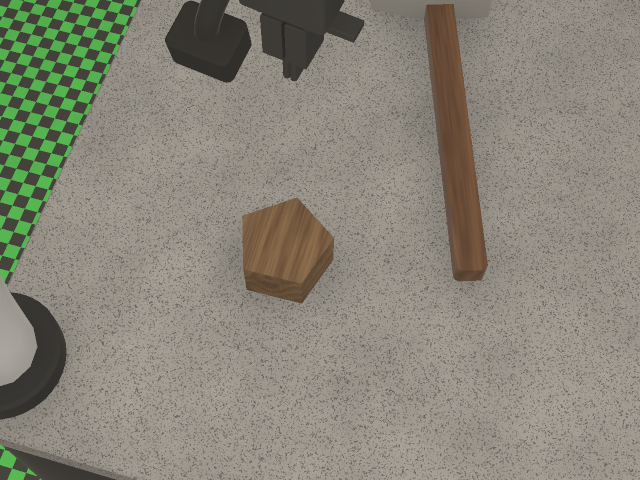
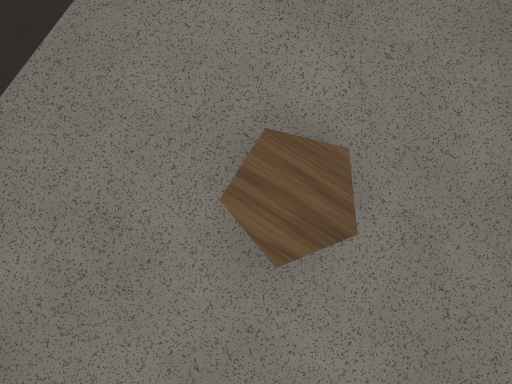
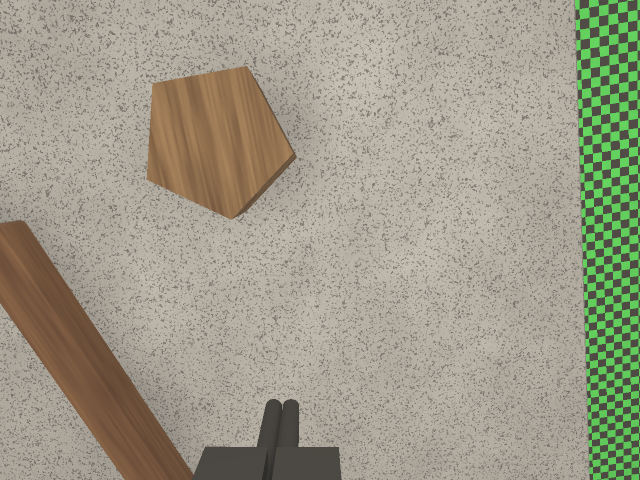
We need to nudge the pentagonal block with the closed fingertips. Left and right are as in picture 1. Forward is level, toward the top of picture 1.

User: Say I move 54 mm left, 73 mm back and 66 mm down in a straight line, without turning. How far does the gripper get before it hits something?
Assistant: All the way
